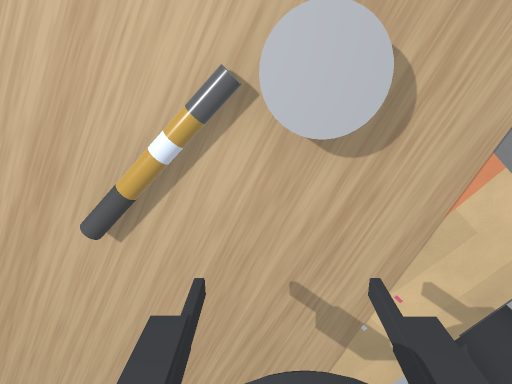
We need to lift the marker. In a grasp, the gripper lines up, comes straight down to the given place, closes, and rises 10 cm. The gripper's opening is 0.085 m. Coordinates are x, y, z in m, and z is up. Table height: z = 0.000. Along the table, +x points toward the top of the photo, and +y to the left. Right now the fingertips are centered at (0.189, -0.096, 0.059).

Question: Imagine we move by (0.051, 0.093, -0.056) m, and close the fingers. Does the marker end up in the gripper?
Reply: Yes.

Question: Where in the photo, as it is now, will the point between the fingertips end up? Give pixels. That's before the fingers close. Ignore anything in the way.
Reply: (140, 164)

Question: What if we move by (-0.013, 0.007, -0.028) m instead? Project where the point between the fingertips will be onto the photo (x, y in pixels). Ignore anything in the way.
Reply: (270, 277)

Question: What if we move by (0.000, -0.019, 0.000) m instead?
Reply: (321, 286)

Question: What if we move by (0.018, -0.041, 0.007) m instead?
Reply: (372, 262)

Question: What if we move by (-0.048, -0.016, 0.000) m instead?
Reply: (311, 358)
